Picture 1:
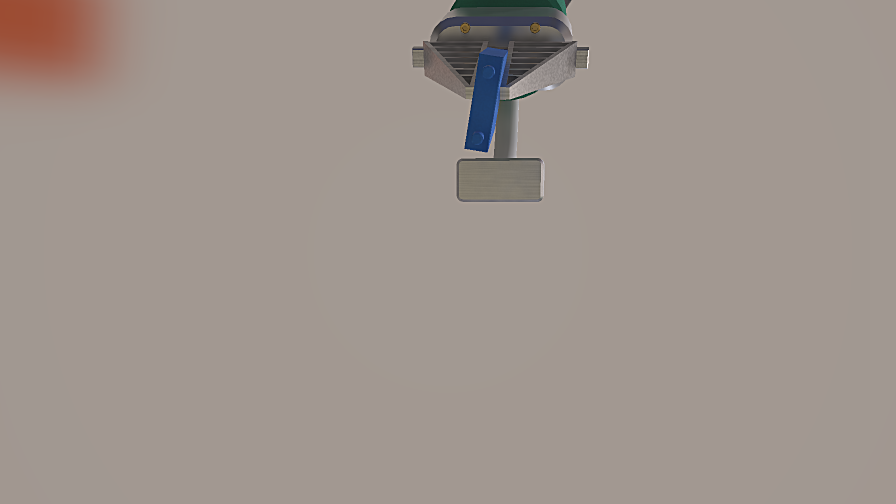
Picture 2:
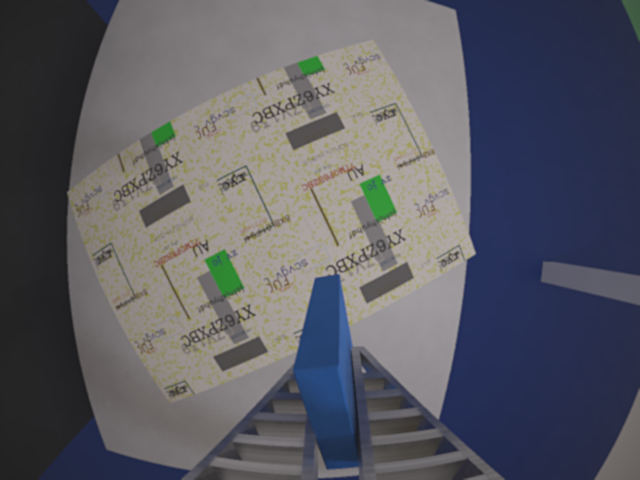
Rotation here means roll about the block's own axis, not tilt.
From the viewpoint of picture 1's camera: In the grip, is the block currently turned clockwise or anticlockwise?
Clockwise
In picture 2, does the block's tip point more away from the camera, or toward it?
Away
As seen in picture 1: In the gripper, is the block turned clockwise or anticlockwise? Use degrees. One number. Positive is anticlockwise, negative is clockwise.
-9
